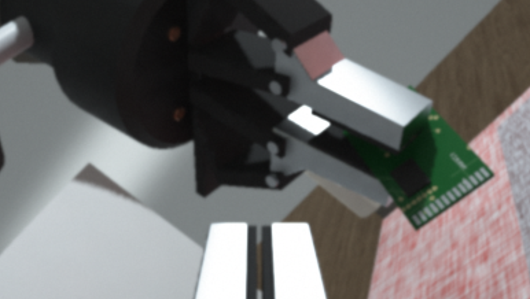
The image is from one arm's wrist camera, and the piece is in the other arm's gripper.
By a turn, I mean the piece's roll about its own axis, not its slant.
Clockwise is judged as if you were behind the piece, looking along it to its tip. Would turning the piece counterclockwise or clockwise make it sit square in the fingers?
counterclockwise
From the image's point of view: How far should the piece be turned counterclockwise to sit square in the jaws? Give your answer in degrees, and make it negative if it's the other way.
-32
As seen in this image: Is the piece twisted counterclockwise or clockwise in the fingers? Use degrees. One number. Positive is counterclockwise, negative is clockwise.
+32
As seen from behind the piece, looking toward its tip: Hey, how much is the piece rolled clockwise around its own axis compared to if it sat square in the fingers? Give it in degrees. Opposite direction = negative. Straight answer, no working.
+32
